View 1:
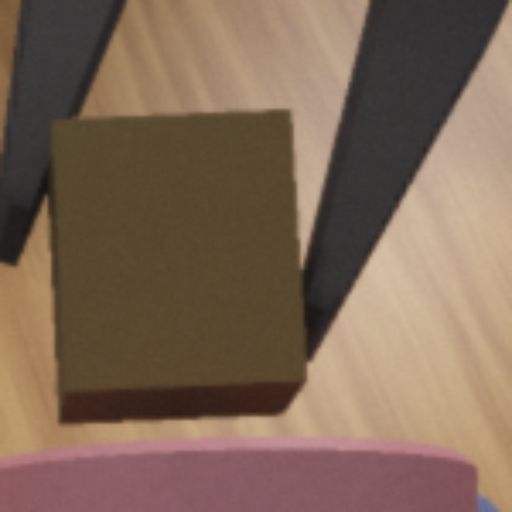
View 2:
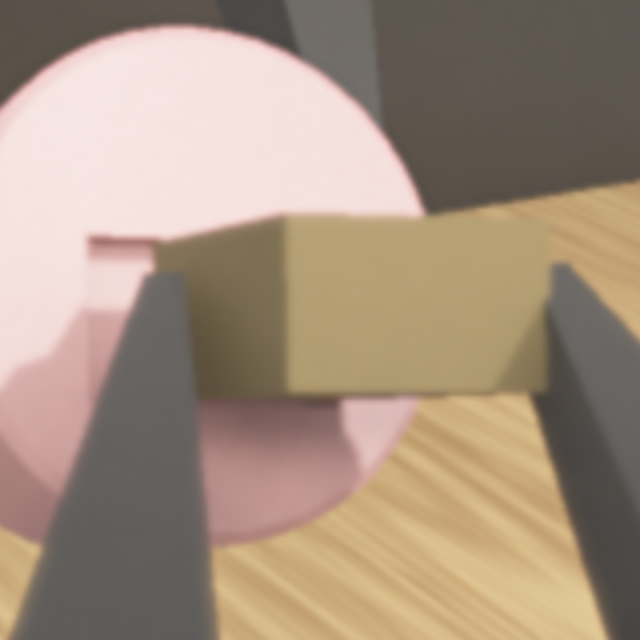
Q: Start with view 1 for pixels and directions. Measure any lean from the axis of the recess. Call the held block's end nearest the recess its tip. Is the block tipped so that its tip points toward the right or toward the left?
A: Its tip points toward the right.
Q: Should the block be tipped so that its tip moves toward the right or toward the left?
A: Its tip should move toward the left.
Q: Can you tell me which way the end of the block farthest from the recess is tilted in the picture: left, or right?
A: Left
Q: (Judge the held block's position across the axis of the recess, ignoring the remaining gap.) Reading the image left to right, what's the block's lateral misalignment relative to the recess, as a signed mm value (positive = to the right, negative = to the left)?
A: -2.3 mm
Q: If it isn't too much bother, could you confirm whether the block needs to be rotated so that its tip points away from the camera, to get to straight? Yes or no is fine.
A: Yes
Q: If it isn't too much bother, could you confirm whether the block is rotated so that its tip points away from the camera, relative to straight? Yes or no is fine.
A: No
